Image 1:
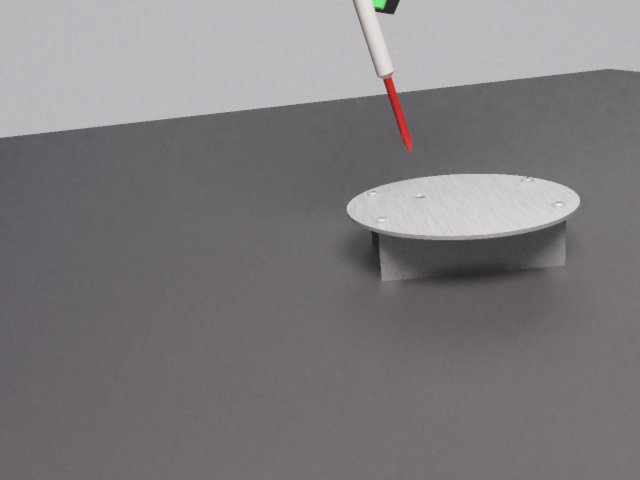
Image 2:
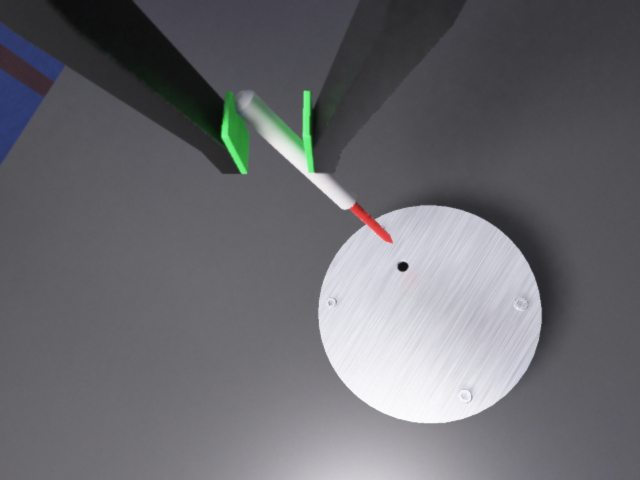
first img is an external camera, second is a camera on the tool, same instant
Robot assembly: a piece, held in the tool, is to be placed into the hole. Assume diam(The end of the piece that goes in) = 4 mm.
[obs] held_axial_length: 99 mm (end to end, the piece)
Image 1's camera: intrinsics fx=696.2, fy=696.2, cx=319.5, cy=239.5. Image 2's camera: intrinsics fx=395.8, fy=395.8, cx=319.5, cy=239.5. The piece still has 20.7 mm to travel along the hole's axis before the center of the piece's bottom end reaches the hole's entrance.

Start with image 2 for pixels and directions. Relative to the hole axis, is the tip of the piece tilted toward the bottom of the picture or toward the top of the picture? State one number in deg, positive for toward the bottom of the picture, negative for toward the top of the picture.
+8
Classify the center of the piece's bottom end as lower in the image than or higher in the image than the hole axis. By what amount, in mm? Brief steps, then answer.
Tip at (392, 243), hole at (402, 266)
Gap along the axis ≈ 20.7 mm
Pushed straight in, it lands at (402, 257)
Its miss has a component of 8.7 px toward the top of the picture
Scale that way ≈ 1.87 px/mm
Offset = 8.7 / 1.87 = 4.7 mm
So: higher, 4.7 mm
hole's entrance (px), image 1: (419, 196)
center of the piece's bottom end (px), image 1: (411, 152)
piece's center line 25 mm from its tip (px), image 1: (395, 102)
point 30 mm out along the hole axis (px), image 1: (416, 134)
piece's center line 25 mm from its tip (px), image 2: (365, 217)
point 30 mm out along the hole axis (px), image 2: (387, 245)
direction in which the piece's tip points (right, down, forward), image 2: [0.58, 0.44, 0.69]
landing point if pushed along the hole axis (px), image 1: (413, 195)
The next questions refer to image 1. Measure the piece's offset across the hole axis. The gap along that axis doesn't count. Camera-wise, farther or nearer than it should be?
Farther
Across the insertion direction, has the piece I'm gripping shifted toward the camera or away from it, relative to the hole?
It has shifted away from the camera.
